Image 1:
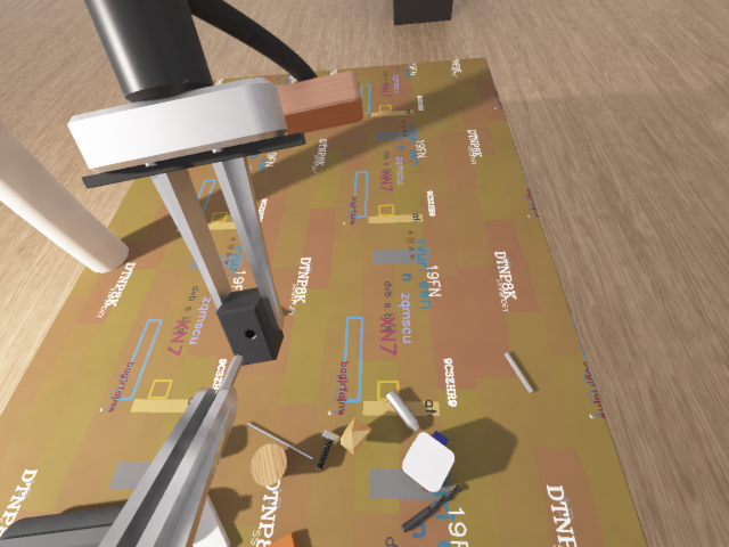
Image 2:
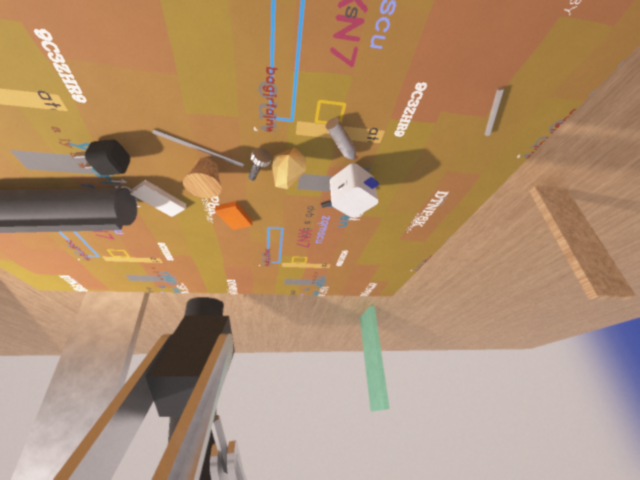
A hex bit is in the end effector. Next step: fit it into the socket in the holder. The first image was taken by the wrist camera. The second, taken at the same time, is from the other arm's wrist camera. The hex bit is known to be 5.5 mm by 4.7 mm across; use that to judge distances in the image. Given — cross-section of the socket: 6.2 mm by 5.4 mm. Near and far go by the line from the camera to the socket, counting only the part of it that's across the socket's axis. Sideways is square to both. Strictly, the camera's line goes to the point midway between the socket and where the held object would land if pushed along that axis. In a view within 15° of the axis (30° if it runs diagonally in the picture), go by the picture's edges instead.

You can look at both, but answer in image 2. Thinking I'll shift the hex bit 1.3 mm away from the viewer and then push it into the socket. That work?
No. Twist the hex bit 10 degrees anticlockwise, as seen from its back end. Then make that move, and push it straight in.
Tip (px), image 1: [238, 358]
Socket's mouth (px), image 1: [250, 334]
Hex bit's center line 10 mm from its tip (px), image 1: [232, 371]
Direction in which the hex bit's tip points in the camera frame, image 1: [-0.06, -0.40, 0.92]
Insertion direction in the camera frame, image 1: [-0.03, -0.40, 0.92]
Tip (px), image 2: [214, 418]
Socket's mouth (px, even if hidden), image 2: [206, 386]
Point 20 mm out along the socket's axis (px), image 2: [212, 412]
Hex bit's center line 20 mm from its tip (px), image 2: [220, 441]
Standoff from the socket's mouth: 23.4 mm
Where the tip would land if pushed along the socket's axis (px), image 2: [207, 387]
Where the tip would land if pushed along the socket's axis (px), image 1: [251, 333]
